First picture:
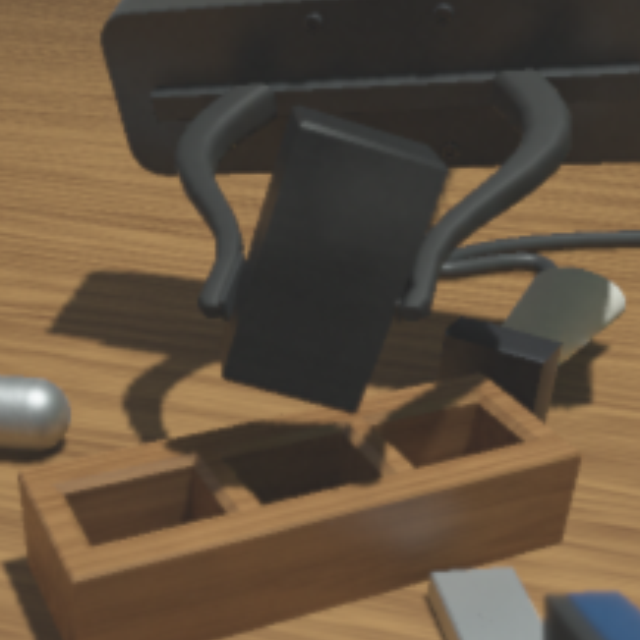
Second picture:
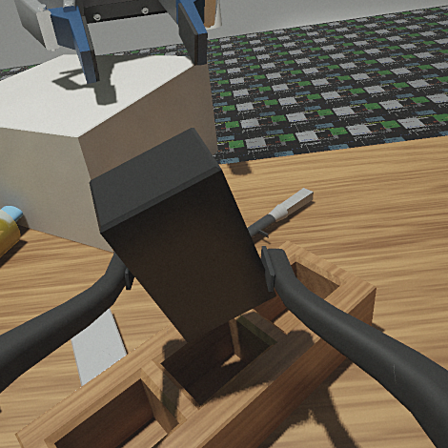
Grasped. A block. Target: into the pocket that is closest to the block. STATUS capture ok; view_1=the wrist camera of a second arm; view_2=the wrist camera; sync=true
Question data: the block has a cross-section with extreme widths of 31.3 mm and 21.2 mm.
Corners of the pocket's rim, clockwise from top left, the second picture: (159, 359), (226, 309), (269, 342), (199, 401)
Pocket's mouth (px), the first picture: (304, 460)
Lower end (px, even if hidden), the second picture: (221, 295)
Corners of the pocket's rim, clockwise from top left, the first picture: (224, 451), (342, 425), (386, 470), (263, 500)
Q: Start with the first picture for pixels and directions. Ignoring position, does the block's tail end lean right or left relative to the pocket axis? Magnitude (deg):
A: 14.9° right
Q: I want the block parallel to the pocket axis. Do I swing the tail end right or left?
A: Left
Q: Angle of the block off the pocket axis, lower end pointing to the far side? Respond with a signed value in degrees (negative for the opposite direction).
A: -8.2
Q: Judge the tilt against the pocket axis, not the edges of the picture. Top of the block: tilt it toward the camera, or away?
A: Toward
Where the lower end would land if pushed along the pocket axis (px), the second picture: (227, 341)
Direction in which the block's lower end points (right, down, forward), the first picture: [-0.28, 0.84, 0.45]
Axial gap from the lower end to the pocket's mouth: 23 mm
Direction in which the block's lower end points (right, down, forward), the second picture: [0.35, 0.66, 0.66]
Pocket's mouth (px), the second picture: (214, 351)
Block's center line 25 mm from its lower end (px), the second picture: (194, 250)
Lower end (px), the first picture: (285, 380)
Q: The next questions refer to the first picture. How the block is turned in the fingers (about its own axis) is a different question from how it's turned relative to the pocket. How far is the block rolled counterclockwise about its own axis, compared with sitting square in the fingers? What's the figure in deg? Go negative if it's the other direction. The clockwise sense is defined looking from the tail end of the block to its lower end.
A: 19.9
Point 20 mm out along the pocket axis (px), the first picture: (309, 388)
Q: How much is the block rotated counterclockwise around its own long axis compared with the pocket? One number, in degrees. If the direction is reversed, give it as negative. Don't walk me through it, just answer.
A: -23.4
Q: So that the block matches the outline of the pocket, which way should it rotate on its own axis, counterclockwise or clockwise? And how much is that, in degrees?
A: 23.4° counterclockwise
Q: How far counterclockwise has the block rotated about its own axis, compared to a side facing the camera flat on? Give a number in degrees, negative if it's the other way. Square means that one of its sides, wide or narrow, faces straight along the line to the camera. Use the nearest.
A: 10.5
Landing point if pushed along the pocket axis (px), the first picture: (281, 465)
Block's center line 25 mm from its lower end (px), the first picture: (320, 277)
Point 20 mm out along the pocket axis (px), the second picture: (207, 311)
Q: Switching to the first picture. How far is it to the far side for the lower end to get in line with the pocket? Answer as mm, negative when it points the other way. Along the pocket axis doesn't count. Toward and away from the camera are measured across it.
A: 3
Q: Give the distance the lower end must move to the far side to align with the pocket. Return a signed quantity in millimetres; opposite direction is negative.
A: 3
